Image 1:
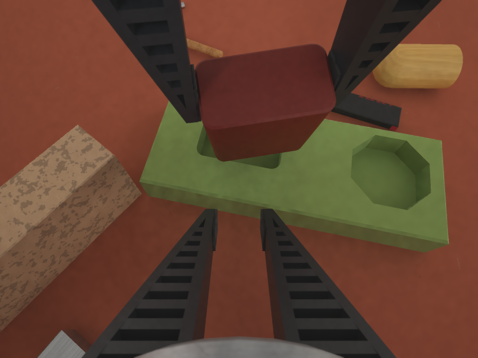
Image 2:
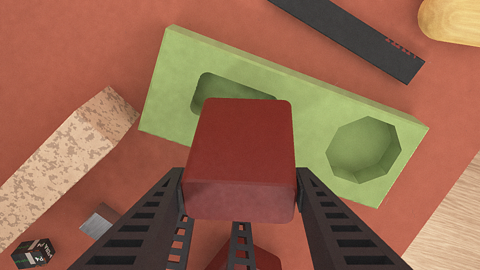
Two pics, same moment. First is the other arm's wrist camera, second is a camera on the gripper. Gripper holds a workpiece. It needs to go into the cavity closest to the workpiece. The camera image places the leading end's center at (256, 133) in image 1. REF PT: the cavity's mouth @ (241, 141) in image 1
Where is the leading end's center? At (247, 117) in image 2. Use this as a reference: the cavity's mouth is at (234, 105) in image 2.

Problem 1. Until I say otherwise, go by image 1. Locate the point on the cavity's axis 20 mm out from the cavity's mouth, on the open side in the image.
(242, 122)

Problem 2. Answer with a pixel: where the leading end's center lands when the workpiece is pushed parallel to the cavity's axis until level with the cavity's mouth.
(254, 144)

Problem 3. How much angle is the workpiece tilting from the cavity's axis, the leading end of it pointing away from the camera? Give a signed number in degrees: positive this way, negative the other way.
+16

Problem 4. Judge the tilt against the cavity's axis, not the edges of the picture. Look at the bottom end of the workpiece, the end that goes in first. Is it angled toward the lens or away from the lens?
away

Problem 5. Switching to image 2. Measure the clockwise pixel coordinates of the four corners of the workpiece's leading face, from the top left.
(204, 97), (290, 100), (286, 135), (208, 132)

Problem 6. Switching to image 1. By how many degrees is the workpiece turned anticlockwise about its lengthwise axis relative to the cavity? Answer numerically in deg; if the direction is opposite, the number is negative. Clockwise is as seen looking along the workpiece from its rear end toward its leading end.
+21

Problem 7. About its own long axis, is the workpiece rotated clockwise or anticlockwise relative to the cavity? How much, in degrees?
Anticlockwise, 21 deg

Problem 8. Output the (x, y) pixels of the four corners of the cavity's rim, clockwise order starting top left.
(206, 115), (285, 130), (278, 170), (194, 153)

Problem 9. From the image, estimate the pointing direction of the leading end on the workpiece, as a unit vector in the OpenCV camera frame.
[0.01, 0.13, 0.99]

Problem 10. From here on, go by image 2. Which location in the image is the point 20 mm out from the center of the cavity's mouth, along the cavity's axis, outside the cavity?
(233, 117)

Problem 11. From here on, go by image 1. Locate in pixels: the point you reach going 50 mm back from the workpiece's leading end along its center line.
(262, 96)

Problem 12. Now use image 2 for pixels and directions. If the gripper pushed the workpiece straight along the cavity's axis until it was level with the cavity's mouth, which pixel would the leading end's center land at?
(246, 110)

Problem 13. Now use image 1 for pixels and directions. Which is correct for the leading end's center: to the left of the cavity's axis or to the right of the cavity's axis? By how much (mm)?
Right, 8 mm

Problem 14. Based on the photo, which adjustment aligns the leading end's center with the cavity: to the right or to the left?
Left

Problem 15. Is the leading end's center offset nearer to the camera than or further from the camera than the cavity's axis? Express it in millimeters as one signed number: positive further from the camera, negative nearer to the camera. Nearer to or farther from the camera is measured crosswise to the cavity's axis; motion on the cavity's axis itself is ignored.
-1

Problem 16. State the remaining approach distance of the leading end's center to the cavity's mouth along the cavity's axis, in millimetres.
12 mm

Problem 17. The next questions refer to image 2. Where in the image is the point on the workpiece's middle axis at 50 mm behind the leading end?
(240, 184)

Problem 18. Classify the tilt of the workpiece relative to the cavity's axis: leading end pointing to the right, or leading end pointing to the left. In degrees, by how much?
Right, 4 deg
